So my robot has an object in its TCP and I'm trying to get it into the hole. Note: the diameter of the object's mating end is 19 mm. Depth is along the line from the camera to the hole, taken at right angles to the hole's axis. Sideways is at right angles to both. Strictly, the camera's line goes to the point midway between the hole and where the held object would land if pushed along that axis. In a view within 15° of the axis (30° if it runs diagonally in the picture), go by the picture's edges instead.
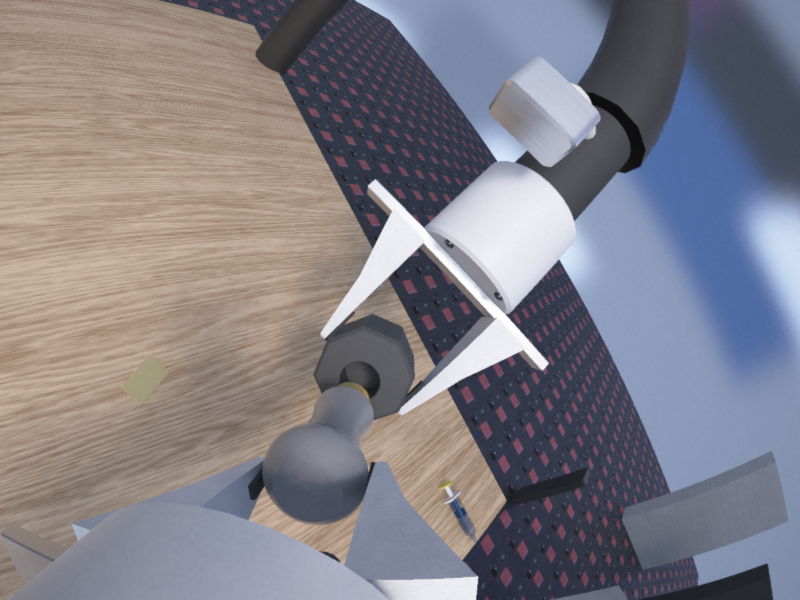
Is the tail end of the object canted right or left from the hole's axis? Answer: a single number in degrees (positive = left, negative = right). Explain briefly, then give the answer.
Tip at (350, 400)
50 mm back along its center line: (330, 442)
If it were straight, that would be at (331, 444)
The difference has a component of 1.2 px left
At about 2.77 px/mm, that's 1.2 / 2.77 = 0.4 mm
Its tail end leans asin(0.4 / 50) = 0° that way
=> 0
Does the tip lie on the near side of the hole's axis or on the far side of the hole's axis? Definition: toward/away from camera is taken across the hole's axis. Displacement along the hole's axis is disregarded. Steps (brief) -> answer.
Tip at (350, 400), hole at (359, 381)
Gap along the axis ≈ 0.6 mm
Pushed straight in, it lands at (350, 400)
Its miss has a component of 20.7 px to the far side
Scale that way ≈ 1.97 px/mm
Offset = 20.7 / 1.97 = 10.5 mm
=> far side
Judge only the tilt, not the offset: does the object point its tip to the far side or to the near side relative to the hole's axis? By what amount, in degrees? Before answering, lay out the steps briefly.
Tip at (350, 400)
50 mm back along its center line: (330, 442)
If it were straight, that would be at (331, 444)
The difference has a component of 2.2 px to the near side
At about 2.4 px/mm, that's 2.2 / 2.4 = 0.9 mm
Its tail end leans asin(0.9 / 50) = 1° that way, so its tip points to the far side
=> far side, 1°
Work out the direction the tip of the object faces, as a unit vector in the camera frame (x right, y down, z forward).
[0.02, -0.07, 1.00]
